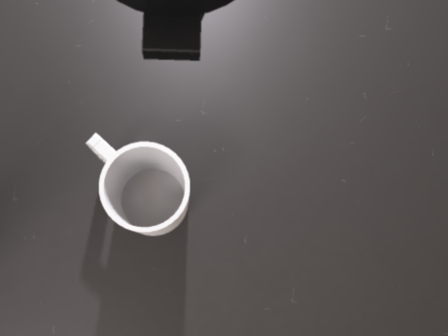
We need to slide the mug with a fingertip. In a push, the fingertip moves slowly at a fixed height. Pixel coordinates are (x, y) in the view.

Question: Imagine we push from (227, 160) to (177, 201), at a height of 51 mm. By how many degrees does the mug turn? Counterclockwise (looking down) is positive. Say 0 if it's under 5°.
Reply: -25
